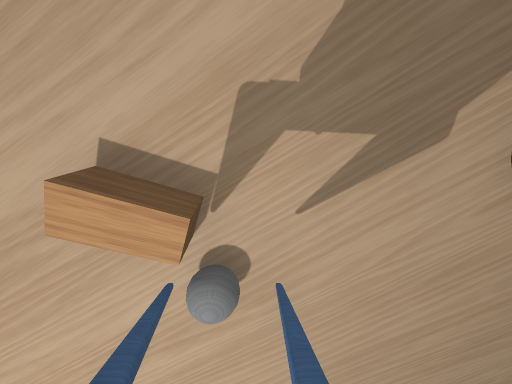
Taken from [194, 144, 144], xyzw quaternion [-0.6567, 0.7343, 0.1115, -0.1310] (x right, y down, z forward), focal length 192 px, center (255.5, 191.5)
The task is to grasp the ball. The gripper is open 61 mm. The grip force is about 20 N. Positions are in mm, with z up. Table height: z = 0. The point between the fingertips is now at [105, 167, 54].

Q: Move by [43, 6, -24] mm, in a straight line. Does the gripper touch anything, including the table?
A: Yes

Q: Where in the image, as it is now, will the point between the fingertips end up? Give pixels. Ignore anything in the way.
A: [209, 204]

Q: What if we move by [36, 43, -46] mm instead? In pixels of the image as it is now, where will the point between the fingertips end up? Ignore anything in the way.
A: [168, 207]

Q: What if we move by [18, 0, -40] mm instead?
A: [227, 225]

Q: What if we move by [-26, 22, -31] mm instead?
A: [207, 282]

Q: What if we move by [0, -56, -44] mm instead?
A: [298, 234]
